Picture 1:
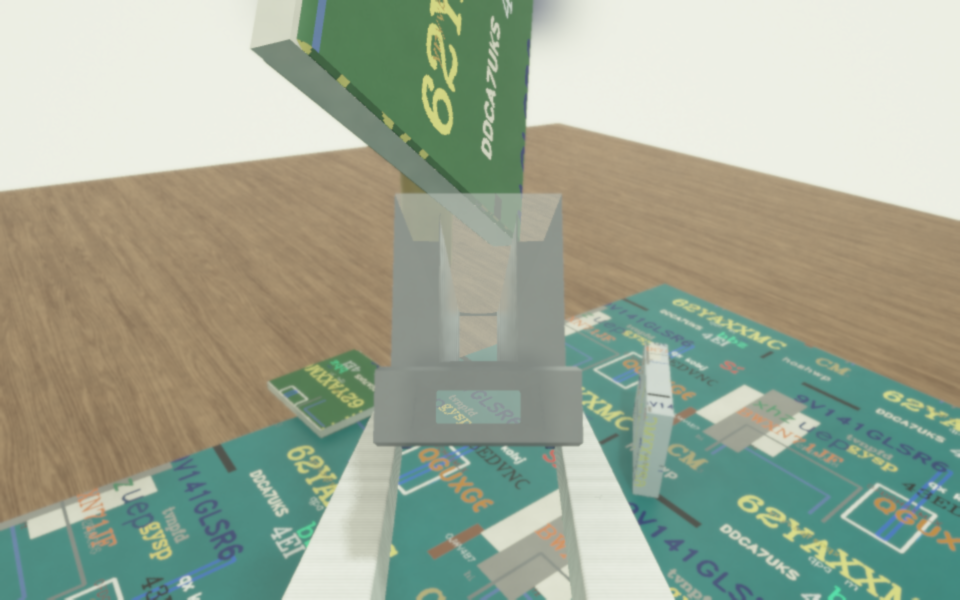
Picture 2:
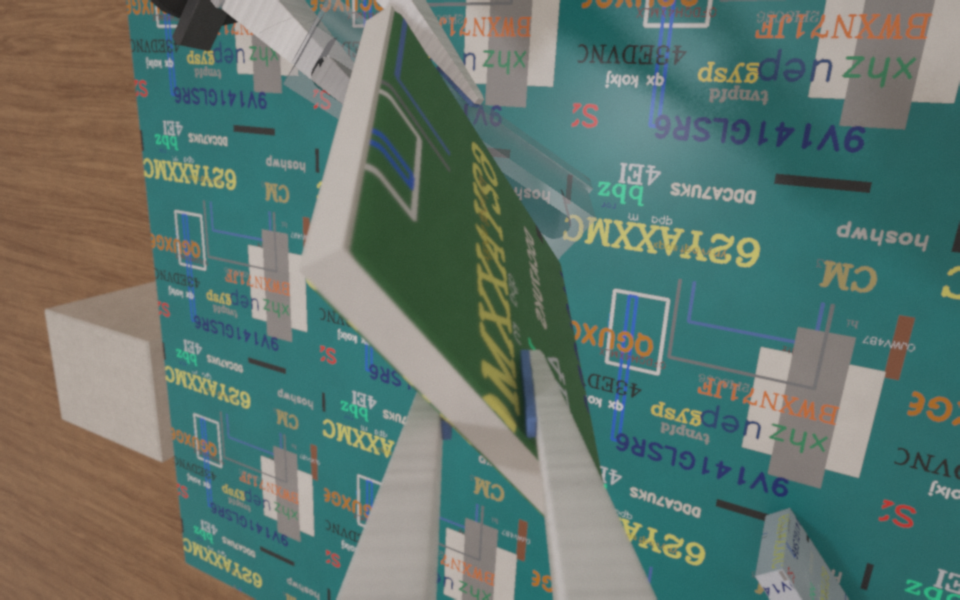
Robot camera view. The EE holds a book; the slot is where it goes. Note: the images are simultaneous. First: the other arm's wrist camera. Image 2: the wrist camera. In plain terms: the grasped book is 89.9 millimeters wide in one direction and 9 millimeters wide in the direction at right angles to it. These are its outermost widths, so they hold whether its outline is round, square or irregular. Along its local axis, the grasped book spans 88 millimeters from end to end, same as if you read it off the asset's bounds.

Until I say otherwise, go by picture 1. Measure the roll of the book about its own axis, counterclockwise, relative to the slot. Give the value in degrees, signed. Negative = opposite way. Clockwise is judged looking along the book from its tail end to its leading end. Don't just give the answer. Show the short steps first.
Across its leading end, its midline runs from (408, 178) to (442, 174)
Matched to the slot, that would run from (406, 175) to (444, 177)
So it's rolled about 24° clockwise
Answer: -24
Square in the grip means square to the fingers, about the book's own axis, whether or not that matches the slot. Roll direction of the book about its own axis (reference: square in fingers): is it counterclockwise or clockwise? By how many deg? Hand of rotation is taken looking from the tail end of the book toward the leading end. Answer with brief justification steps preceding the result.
Across its leading end, its midline runs from (408, 178) to (442, 174)
Square in the fingers, that would run from (414, 181) to (435, 171)
So it's rolled about 28° counterclockwise
Answer: Counterclockwise, 28 degrees
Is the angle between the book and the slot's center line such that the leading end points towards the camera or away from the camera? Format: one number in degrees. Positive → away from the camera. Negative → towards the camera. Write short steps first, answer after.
Leading end at (425, 176)
30 mm back along its center line: (437, 43)
If it were straight, that would be at (427, 37)
The difference has a component of 5.1 px away from the camera
At about 2.69 px/mm, that's 5.1 / 2.69 = 1.9 mm
Its tail end leans asin(1.9 / 30) = 4° that way, so its leading end points towards the camera
Answer: -4
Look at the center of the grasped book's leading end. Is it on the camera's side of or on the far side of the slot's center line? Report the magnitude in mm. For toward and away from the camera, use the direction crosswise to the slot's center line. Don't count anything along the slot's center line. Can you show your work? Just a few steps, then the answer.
Picture 1: leading end at (425, 176), slot at (478, 279)
Picture 2: leading end at (478, 164), slot at (451, 156)
Let g be the gap along the axis, d the offset away from picture 1's camera, and s the offset to the right in picture 1
s ≈ -10.4 mm
In picture 1 it looks 20.2 mm out along the axis: 0.98 g - 0.19 d - 0.01 s = 20.2
In picture 2 it looks 7.3 mm across the axis (right is positive): 0.86 d - 0.5 s = 7.3
Solving: g = 21.0 mm, d = 2.4 mm
Answer: Far side, 2.4 mm
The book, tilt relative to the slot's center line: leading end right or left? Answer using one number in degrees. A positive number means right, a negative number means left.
-4
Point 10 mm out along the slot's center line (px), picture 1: (478, 227)
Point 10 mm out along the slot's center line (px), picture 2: (450, 171)
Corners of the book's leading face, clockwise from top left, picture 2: (367, 25), (395, 8), (561, 267), (539, 277)
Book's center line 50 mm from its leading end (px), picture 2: (485, 288)
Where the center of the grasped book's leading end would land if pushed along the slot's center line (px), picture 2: (477, 132)
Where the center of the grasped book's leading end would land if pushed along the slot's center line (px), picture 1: (423, 281)
